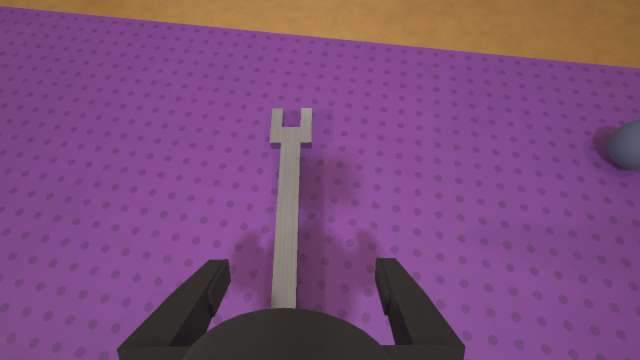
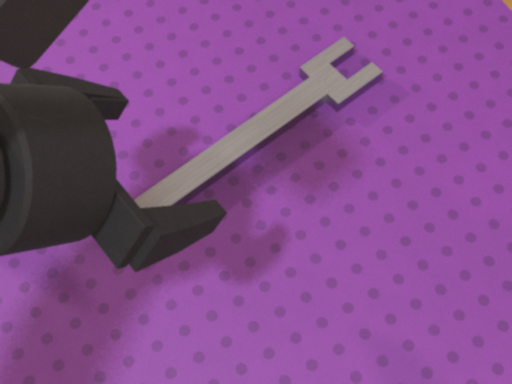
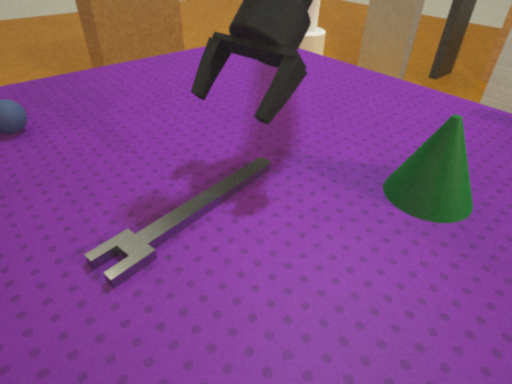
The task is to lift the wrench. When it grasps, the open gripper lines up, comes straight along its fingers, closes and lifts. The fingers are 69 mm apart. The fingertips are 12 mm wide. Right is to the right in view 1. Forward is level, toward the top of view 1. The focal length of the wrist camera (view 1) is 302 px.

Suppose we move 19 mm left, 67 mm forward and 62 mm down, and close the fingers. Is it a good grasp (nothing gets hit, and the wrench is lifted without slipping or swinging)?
Yes
